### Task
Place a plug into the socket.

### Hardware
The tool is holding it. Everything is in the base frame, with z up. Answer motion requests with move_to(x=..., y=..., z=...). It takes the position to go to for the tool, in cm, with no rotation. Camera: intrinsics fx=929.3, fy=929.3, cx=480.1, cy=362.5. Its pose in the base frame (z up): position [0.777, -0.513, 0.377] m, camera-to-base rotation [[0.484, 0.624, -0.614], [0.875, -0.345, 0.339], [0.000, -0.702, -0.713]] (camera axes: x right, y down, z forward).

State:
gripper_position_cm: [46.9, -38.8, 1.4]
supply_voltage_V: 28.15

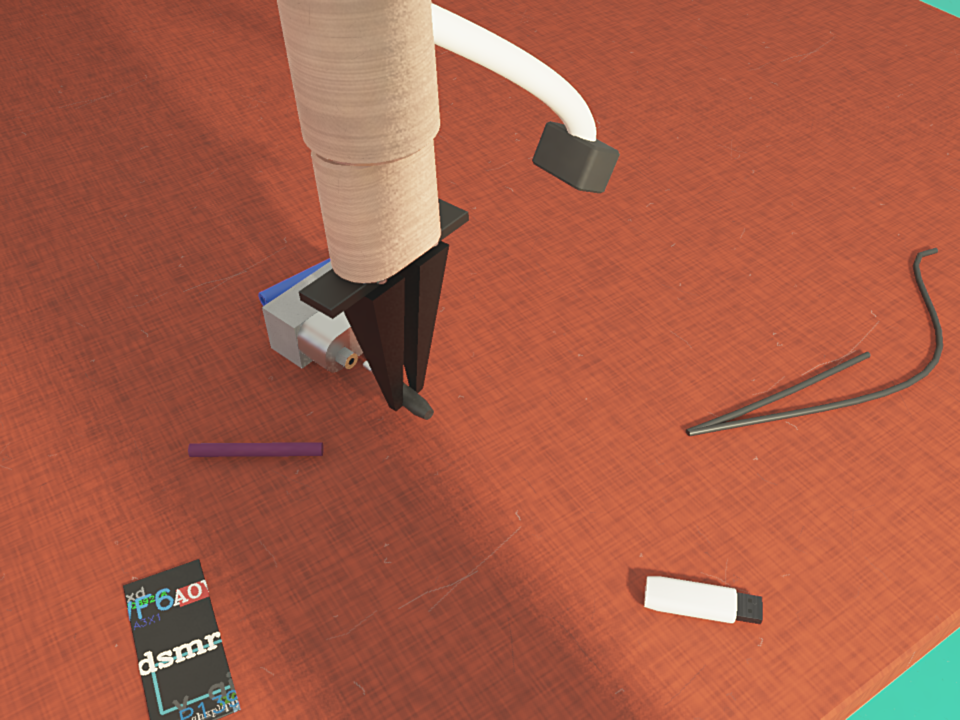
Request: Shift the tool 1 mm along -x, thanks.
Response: move_to(x=46.8, y=-38.8, z=1.4)

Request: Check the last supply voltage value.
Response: 28.15 V

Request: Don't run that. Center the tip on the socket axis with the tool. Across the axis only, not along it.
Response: move_to(x=47.0, y=-39.1, z=1.4)
